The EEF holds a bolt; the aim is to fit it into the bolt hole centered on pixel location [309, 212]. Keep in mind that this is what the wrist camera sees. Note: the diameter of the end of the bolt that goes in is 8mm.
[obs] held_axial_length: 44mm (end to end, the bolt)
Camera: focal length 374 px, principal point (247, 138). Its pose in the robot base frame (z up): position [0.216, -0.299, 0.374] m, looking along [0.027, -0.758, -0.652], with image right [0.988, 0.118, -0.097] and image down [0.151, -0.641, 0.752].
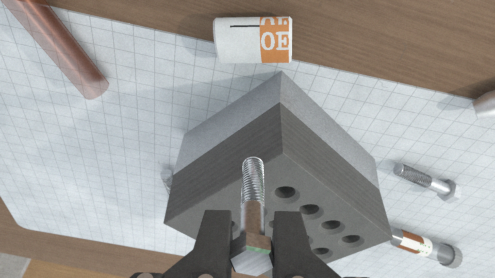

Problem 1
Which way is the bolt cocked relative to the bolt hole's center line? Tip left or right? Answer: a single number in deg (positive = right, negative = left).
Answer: -1
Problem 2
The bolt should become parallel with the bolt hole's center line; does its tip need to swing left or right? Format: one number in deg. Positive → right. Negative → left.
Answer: 1
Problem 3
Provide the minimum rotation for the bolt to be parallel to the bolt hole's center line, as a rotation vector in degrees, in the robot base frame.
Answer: [9, 1, -1]
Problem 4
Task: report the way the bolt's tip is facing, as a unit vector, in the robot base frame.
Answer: [-0.05, -0.23, -0.97]
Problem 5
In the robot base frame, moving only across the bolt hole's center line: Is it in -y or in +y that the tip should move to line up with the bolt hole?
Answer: -y
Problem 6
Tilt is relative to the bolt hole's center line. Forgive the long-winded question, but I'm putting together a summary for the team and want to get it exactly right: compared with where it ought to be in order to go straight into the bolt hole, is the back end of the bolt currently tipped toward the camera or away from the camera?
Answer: Toward
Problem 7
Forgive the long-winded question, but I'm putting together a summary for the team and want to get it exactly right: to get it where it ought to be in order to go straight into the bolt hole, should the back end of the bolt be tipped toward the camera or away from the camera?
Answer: Away
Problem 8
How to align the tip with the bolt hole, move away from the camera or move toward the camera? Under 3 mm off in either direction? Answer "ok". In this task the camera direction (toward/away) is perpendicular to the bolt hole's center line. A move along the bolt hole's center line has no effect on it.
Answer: Away
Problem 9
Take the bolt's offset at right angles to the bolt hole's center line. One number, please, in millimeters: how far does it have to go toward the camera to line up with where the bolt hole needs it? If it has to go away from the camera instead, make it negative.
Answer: -40.1 mm
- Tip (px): (253, 164)
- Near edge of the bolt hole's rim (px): (309, 206)
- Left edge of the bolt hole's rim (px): (299, 212)
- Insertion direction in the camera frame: [0.02, -0.71, 0.71]
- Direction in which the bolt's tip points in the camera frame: [0.02, -0.59, 0.81]
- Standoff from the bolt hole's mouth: 0.0042 m
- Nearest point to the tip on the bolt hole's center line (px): (310, 220)
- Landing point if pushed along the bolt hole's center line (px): (253, 155)
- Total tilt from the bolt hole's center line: 9°
